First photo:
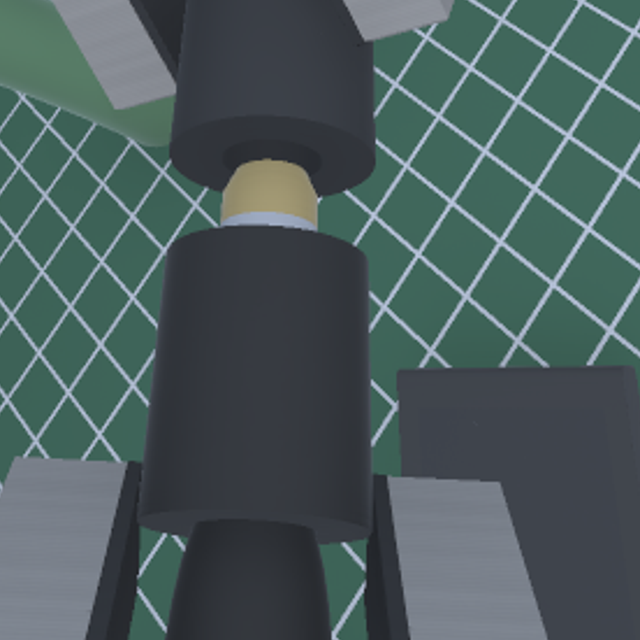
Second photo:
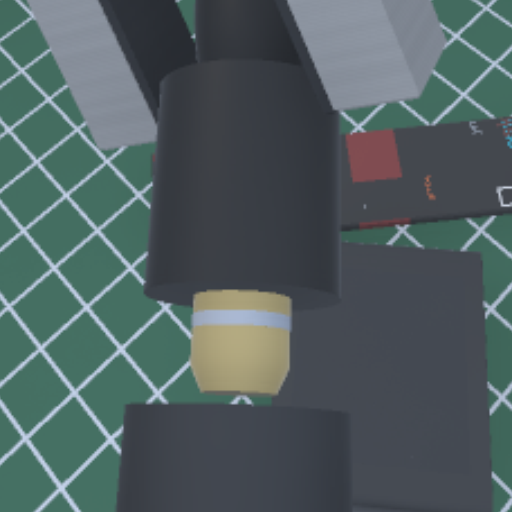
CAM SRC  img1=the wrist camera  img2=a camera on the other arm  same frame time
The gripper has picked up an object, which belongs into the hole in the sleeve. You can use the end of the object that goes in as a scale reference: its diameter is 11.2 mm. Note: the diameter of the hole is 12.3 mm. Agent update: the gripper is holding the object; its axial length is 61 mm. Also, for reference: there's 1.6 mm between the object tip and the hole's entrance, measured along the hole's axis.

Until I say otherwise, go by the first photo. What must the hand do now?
It's lined up and straight, so push it straight in.
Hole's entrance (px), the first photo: (272, 161)
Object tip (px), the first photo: (271, 174)
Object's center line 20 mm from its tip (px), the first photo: (262, 359)
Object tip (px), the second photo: (238, 393)
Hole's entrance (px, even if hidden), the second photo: (238, 410)
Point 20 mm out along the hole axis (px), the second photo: (245, 223)
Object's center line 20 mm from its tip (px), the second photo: (245, 209)
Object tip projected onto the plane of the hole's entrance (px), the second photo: (238, 410)
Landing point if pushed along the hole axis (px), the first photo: (272, 161)
